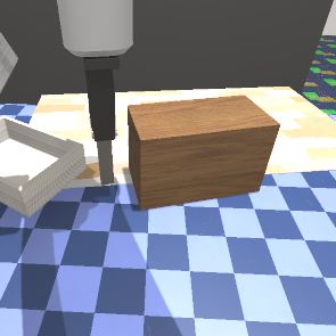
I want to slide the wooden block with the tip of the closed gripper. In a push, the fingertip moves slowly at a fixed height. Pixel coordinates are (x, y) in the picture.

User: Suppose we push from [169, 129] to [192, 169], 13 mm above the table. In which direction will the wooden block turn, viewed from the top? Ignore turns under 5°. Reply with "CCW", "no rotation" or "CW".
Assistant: no rotation
